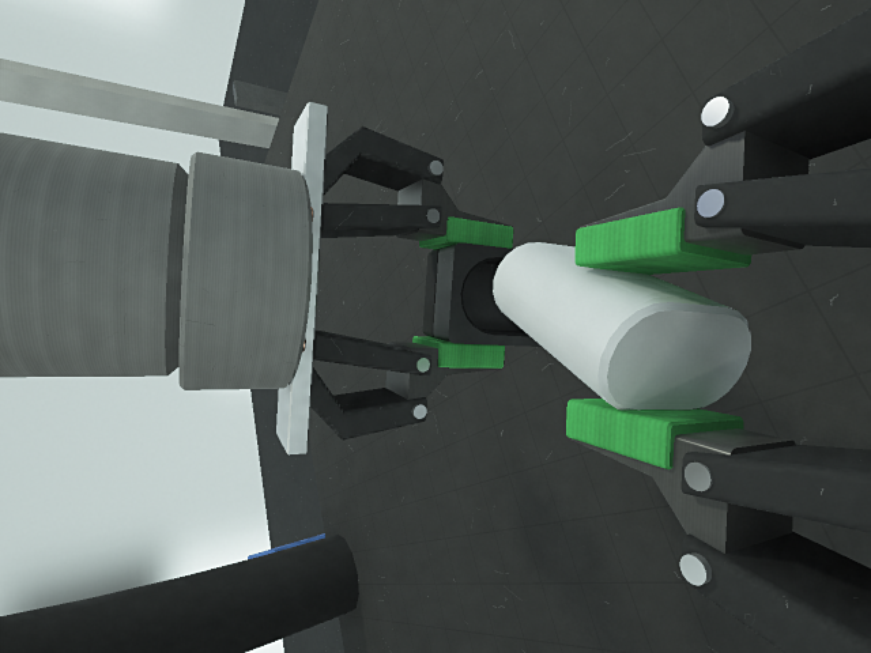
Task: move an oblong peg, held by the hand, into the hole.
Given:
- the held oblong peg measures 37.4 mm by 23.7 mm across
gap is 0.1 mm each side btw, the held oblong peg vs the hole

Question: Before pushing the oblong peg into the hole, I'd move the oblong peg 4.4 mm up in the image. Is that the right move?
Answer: No. That move goes the wrong way. Swing the oblong peg's back end 18° up in the image, pivoting on its leading end. Shift the oblong peg 4.4 mm down in the image. Then guide it straight in.
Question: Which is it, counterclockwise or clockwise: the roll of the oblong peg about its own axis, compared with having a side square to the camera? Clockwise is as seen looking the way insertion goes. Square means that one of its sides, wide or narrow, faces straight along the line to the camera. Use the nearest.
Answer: counterclockwise
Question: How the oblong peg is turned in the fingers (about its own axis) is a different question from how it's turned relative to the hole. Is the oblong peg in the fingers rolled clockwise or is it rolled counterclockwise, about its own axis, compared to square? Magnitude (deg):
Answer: 0°
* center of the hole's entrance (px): [515, 297]
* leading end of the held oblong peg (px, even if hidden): [548, 283]
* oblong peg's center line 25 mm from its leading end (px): [598, 312]
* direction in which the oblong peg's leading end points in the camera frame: [-0.30, -0.36, 0.88]
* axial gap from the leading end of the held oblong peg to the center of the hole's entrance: 20.1 mm
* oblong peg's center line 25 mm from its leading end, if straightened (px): [603, 280]
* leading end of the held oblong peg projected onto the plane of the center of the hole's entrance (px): [516, 284]
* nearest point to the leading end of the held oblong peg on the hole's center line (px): [547, 298]
